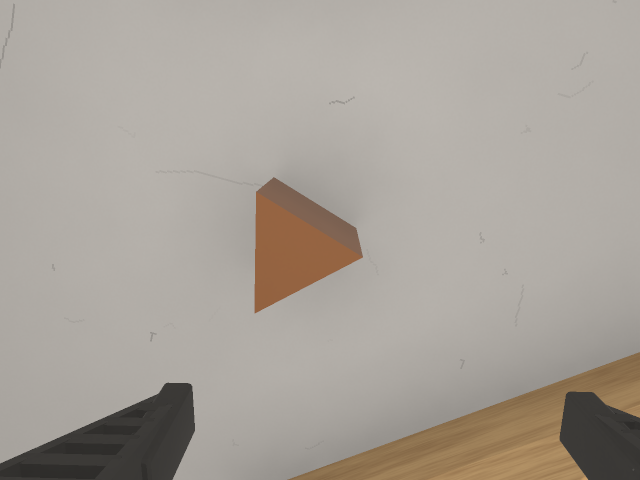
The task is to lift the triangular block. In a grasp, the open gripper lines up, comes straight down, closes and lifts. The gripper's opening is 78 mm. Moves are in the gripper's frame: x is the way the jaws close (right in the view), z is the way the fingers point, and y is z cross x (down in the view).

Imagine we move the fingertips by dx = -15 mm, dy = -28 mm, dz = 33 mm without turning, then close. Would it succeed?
Yes

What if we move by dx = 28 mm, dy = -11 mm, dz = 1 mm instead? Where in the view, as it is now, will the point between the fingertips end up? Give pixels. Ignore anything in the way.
(513, 365)

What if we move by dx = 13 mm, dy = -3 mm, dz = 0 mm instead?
(440, 400)

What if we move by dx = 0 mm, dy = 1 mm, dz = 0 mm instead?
(375, 416)
